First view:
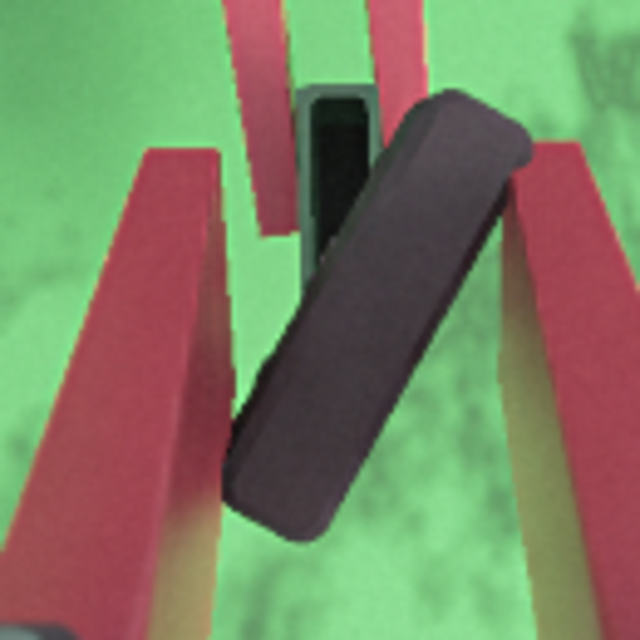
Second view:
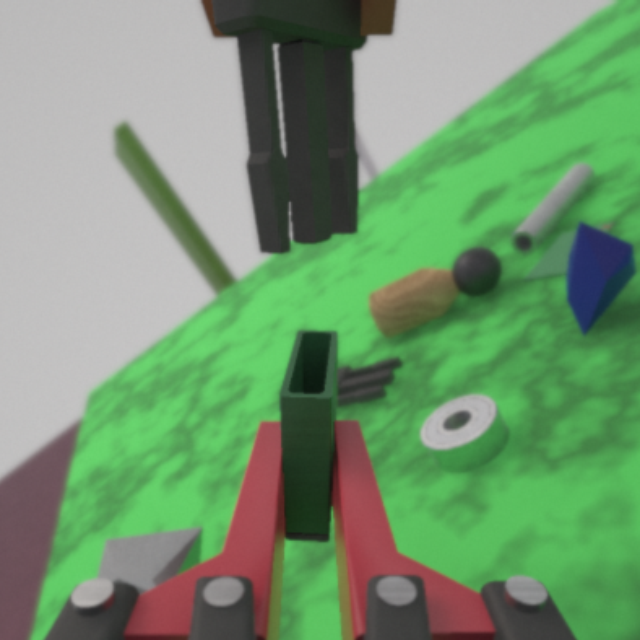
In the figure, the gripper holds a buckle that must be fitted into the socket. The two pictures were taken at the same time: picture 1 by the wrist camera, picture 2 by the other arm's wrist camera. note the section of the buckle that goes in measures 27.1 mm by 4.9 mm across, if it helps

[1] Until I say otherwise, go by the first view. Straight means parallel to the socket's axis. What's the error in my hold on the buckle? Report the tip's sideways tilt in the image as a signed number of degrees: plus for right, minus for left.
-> -4°
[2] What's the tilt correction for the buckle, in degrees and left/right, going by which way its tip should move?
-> 4° right
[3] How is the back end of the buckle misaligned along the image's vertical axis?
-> Tilted down
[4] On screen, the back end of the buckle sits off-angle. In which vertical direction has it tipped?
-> Down
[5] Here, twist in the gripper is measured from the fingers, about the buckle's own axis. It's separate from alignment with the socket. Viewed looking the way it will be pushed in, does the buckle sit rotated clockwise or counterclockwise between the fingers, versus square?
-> clockwise
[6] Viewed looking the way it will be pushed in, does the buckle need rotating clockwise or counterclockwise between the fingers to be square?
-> counterclockwise
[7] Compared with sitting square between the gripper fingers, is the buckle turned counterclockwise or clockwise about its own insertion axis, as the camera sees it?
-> Clockwise
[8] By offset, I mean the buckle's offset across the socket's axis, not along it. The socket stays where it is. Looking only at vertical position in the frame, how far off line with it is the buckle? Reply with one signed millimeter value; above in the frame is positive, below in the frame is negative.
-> -5 mm
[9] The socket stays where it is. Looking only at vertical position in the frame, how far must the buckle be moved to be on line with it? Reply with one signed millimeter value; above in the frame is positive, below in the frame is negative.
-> +5 mm
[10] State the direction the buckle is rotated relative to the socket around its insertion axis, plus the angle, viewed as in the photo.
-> clockwise, 30°
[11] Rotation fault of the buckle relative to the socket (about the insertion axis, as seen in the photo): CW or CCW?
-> CW
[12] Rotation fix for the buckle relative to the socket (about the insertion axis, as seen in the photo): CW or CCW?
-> CCW
